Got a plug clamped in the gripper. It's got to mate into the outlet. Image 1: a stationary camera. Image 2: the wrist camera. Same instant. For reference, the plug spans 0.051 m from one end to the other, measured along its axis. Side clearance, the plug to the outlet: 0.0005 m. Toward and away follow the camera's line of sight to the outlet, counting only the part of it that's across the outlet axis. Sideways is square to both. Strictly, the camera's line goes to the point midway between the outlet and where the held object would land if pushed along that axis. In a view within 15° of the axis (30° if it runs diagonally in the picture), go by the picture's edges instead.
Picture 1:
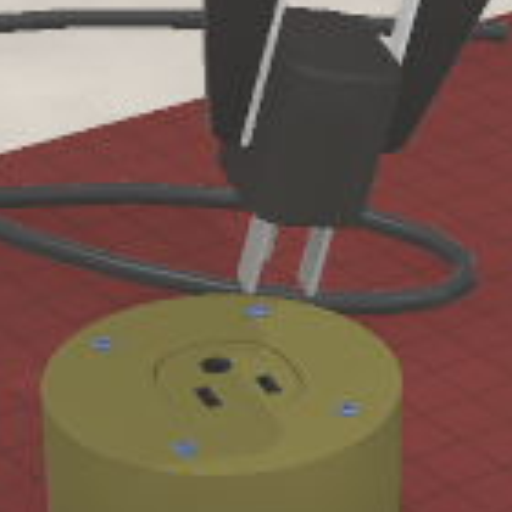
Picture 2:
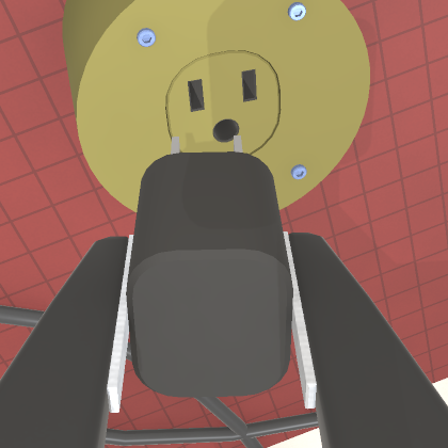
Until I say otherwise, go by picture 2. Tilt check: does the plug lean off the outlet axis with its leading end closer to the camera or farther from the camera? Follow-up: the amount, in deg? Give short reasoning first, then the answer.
Leading end at (207, 170)
50 mm back along its center line: (210, 327)
If it were straight, that would be at (278, 345)
The difference has a component of 36.7 px closer to the camera
At about 4.34 px/mm, that's 36.7 / 4.34 = 8.5 mm
Its back end leans asin(8.5 / 50) = 10° that way, so its leading end points farther from the camera
=> 10° farther
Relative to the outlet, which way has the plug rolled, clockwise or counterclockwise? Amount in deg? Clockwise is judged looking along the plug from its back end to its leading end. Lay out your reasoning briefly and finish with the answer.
Across its leading end, its midline runs from (173, 171) to (240, 169)
Matched to the outlet, that would run from (173, 173) to (240, 167)
So it's rolled about 4° clockwise
=> 4° clockwise
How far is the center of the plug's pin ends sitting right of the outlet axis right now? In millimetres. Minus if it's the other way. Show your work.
Leading end at (207, 170), outlet at (224, 109)
Gap along the axis ≈ 21.0 mm
Pushed straight in, it lands at (186, 121)
Its miss has a component of 38.8 px left
Scale that way ≈ 4.26 px/mm
Offset = 38.8 / 4.26 = 9.1 mm
=> -9.1
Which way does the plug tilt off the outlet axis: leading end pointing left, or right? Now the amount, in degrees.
9° right
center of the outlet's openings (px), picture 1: (227, 378)
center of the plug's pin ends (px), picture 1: (266, 273)
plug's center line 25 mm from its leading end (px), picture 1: (296, 161)
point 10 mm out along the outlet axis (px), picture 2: (235, 131)
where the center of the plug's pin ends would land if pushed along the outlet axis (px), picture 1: (267, 366)
